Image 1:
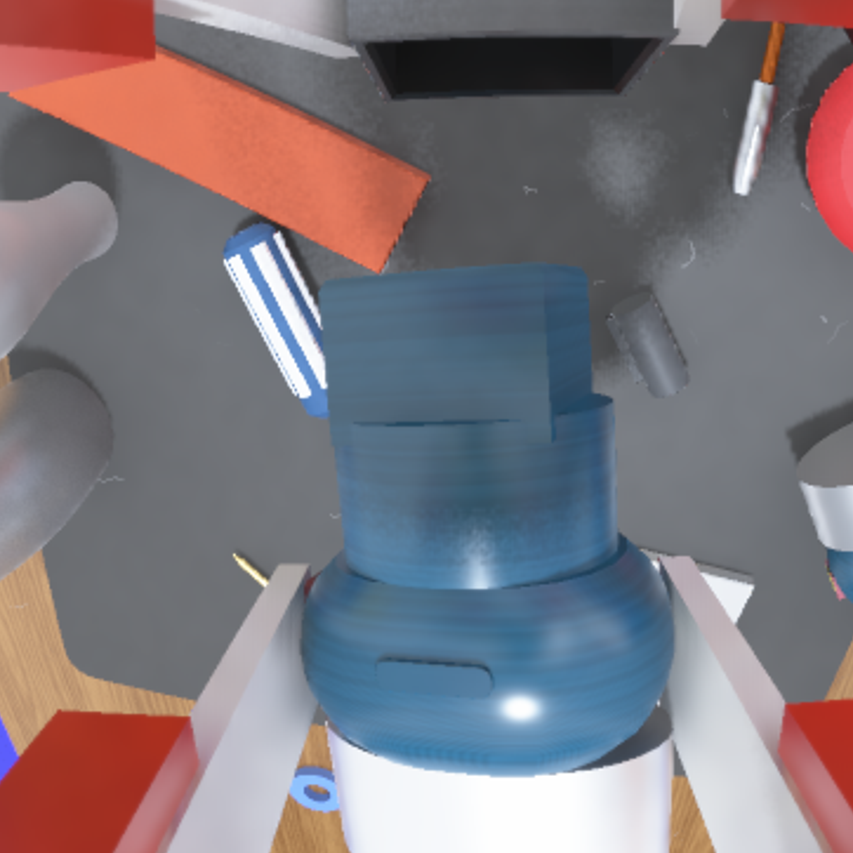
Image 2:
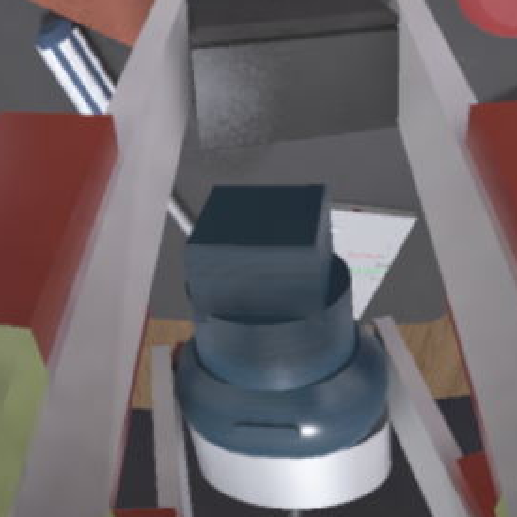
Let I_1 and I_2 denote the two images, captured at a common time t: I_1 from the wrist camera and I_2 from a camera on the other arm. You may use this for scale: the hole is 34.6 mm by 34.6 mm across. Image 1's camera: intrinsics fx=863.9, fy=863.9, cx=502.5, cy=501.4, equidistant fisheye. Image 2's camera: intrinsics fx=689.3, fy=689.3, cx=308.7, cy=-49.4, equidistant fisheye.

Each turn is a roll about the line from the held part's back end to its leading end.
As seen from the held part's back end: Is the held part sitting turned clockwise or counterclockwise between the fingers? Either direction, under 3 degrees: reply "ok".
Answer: counterclockwise
